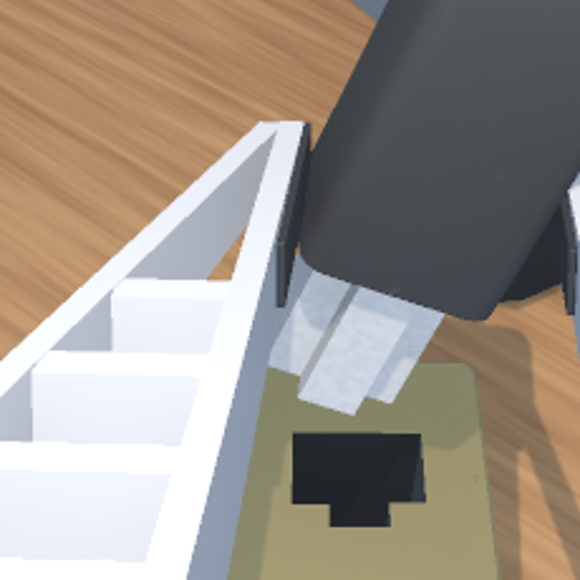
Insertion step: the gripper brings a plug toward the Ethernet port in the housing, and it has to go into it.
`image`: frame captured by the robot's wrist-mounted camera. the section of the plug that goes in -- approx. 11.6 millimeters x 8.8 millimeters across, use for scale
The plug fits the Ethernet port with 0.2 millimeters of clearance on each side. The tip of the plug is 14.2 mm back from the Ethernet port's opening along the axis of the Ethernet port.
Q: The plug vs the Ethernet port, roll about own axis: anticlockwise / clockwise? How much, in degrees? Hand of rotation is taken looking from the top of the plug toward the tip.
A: Clockwise, 5 degrees
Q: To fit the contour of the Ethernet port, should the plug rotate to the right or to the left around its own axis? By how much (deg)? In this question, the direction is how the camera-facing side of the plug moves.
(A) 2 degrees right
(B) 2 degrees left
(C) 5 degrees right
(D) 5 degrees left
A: C
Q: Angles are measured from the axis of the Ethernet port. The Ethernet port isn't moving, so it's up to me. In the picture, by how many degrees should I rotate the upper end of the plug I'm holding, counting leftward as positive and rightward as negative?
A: 17°
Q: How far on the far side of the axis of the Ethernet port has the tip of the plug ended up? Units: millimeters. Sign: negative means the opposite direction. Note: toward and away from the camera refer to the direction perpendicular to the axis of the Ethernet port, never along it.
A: 0.1
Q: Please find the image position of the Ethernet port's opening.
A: [358, 467]
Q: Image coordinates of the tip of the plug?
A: [329, 353]
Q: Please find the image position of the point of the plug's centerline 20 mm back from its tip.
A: [419, 193]
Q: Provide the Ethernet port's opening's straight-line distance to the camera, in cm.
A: 14.1 cm
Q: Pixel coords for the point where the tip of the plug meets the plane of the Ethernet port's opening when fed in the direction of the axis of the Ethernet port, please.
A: [319, 462]
